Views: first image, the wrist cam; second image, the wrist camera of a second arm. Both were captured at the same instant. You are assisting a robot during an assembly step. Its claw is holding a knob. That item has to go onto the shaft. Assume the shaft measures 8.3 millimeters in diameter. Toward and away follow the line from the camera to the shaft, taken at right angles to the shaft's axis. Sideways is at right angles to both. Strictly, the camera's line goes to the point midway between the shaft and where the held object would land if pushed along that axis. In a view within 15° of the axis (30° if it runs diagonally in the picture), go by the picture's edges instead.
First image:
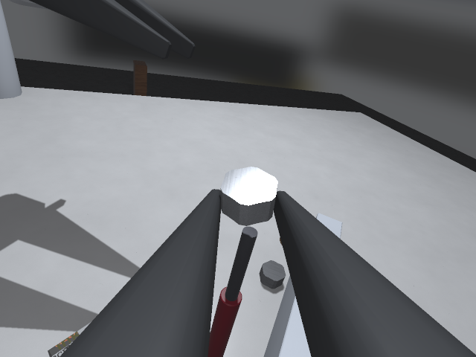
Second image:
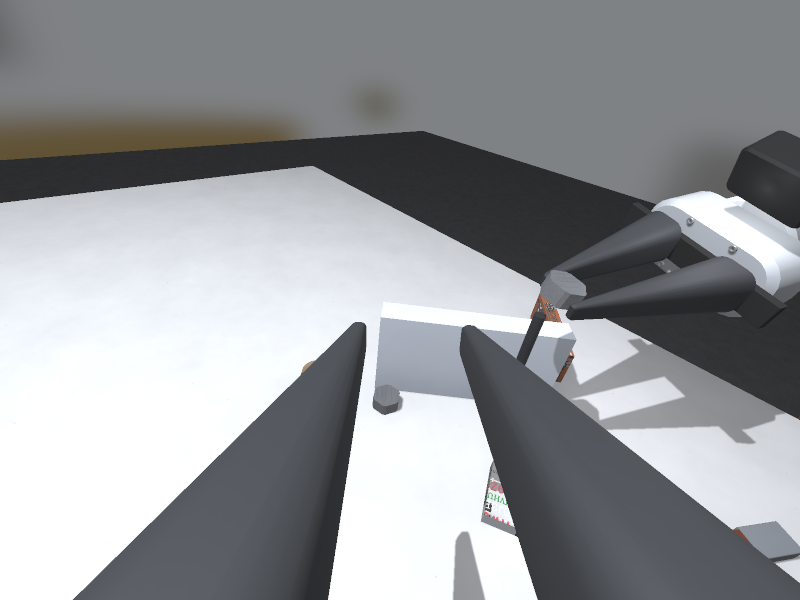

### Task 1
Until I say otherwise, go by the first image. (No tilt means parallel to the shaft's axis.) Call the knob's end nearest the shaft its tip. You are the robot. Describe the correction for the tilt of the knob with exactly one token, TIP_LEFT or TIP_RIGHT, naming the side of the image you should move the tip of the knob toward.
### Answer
TIP_LEFT

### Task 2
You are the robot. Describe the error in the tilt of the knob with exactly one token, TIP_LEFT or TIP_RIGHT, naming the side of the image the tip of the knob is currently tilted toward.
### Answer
TIP_RIGHT

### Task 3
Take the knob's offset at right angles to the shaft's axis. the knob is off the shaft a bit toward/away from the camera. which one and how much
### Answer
toward, 3 mm

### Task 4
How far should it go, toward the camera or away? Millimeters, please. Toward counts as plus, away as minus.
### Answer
-3 mm

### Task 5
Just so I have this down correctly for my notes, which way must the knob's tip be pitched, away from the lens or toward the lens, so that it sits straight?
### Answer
Toward

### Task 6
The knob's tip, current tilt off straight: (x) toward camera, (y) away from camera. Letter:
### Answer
y
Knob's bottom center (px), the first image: (247, 205)
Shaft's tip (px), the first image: (250, 231)
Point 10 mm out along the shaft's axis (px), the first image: (254, 217)
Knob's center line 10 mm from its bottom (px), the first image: (249, 189)
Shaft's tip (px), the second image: (540, 314)
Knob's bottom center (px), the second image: (557, 297)
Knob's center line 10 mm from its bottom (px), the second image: (565, 286)
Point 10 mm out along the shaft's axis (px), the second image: (544, 303)
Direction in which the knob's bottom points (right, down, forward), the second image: [-0.28, 0.71, 0.65]
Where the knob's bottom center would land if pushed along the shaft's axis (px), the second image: (547, 319)
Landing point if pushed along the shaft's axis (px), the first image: (240, 233)

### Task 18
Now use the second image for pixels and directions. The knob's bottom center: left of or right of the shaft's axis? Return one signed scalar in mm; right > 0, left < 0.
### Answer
6

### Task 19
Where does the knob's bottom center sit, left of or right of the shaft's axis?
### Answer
Right
